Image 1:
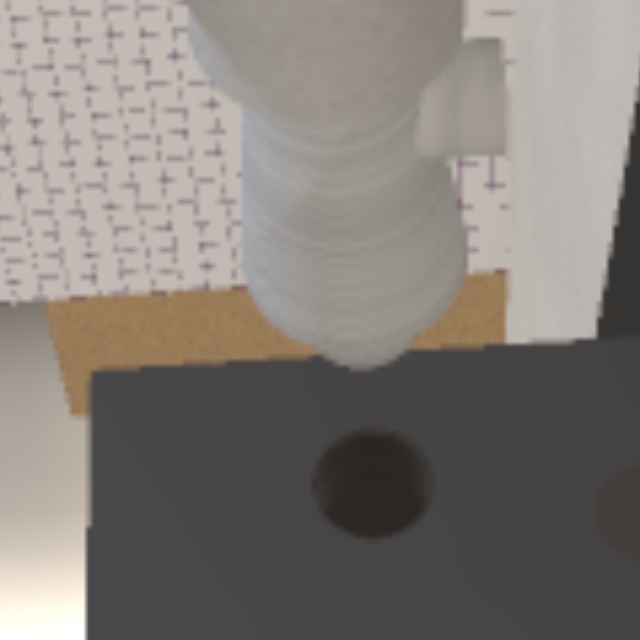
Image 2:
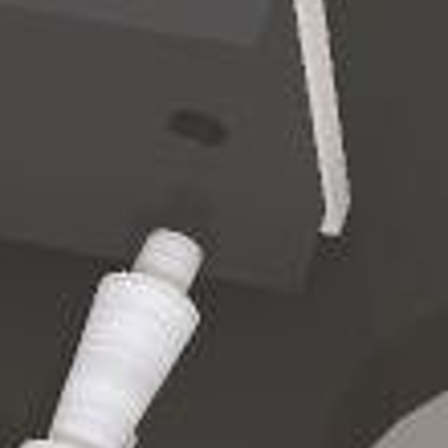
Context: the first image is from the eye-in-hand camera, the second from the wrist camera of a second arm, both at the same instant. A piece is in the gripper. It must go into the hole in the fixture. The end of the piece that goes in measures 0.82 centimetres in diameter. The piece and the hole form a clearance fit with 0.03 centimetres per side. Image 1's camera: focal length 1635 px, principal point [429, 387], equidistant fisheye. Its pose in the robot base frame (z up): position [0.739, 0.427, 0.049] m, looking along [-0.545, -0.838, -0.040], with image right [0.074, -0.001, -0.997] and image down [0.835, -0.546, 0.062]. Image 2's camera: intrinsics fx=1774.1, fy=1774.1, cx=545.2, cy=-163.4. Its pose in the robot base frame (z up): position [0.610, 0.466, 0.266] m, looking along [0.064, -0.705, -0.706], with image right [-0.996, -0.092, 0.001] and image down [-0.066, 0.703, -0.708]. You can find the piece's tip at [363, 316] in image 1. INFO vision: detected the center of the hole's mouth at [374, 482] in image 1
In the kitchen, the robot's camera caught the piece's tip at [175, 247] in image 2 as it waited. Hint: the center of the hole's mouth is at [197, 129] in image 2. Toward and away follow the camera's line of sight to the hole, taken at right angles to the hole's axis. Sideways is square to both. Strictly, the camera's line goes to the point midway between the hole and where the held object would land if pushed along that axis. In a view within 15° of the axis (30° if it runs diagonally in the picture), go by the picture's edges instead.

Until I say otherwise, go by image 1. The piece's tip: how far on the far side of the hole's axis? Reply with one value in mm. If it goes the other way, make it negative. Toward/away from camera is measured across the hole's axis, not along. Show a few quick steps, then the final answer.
Image 1: leading end at [363, 316], hole at [374, 482]
Image 2: leading end at [175, 247], hole at [197, 129]
Let g be the gap along the axis, d the offset away from image 1's camera, and s the offset to the right in image 1
s ≈ -0.1 mm
In image 1 it looks 11.4 mm out along the axis: 0.4 g + 0.92 d = 11.4
In image 2 it looks 16.1 mm out along the axis: 0.85 g - 0.18 d + 0.49 s = 16.1
Solving: g = 19.8 mm, d = 3.8 mm
So: 3.8
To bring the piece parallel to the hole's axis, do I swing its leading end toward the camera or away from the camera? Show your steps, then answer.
If it were straight, the piece would be seen about 29° from end-on
It's seen about 27° from end-on
Its back end leans 29 - 27 = 2° toward the camera, so its leading end points away from the camera
So: Toward
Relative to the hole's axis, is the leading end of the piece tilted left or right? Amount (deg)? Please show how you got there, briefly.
Leading end at [363, 316]
30 mm back along its center line: [331, 57]
If it were straight, that would be at [347, 38]
The difference has a component of 16.5 px left
At about 19.04 px/mm, that's 16.5 / 19.04 = 0.9 mm
Its back end leans asin(0.9 / 30) = 2° that way, so its leading end points right
So: Right, 2 degrees
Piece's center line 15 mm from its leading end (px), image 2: [132, 339]
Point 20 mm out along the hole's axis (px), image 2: [149, 244]
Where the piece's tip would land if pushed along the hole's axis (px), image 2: [221, 133]
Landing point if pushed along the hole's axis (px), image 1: [370, 439]
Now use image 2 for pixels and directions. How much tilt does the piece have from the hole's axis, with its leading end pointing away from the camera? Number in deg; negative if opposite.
1
